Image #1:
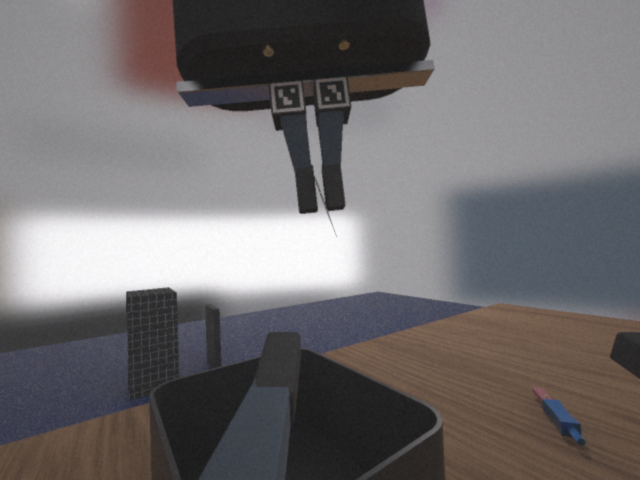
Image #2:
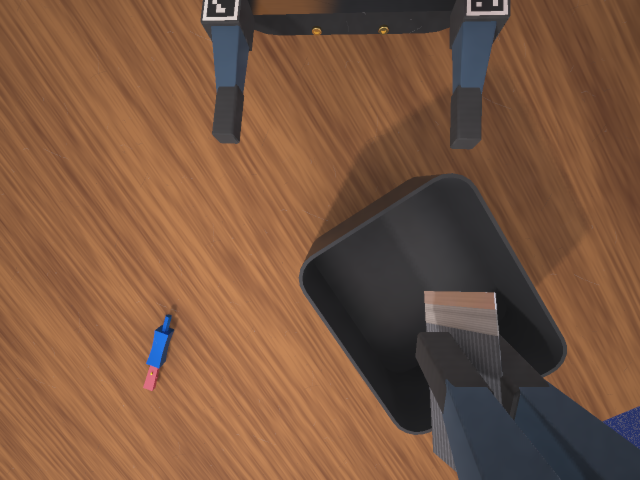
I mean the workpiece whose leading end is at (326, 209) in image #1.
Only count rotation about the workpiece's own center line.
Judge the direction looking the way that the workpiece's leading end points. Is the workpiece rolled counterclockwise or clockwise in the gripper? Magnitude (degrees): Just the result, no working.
Clockwise, 15 degrees
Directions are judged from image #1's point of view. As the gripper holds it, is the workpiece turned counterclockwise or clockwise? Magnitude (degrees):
Counterclockwise, 15 degrees
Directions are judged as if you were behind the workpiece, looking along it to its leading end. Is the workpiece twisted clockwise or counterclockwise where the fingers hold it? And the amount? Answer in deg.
Clockwise, 15 degrees
